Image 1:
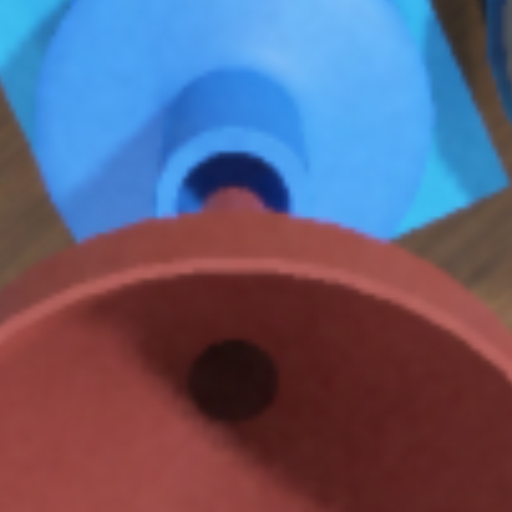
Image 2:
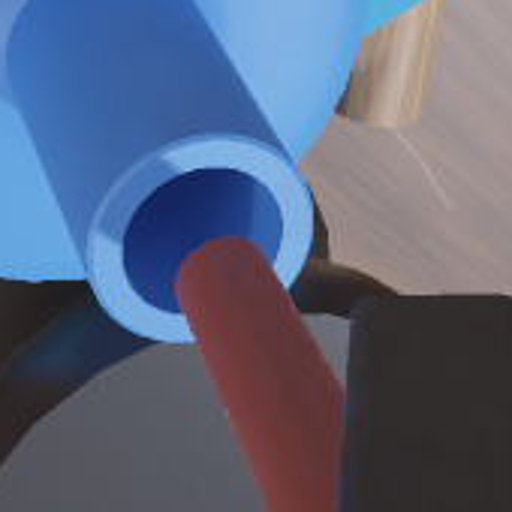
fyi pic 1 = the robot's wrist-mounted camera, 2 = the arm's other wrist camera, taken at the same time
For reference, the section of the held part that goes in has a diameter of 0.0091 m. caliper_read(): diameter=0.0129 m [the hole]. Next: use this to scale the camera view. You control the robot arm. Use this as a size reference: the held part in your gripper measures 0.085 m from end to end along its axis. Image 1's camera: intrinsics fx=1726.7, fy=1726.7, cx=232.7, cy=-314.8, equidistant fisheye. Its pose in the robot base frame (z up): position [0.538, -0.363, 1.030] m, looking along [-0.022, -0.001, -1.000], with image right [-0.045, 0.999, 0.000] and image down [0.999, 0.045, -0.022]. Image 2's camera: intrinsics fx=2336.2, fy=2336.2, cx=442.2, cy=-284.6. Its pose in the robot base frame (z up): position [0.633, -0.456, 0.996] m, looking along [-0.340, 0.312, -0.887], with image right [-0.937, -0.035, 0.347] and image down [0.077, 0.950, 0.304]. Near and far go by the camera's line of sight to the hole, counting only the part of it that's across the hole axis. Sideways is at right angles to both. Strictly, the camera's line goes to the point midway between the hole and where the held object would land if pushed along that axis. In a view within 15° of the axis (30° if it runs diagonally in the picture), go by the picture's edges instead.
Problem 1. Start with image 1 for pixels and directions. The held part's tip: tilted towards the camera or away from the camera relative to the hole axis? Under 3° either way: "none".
none
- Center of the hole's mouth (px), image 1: (233, 206)
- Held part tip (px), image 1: (233, 220)
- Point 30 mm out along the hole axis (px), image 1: (233, 291)
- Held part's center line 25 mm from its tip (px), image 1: (233, 294)
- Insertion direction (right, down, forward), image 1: [0.00, 0.02, 1.00]
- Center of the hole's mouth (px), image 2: (203, 241)
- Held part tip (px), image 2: (222, 279)
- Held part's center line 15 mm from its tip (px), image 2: (279, 391)
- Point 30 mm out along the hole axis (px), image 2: (319, 471)
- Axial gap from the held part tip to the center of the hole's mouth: 5.7 mm
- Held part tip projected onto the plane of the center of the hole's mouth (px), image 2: (203, 241)
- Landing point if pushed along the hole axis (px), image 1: (233, 206)

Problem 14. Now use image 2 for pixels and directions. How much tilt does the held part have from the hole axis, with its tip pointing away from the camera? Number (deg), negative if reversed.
0
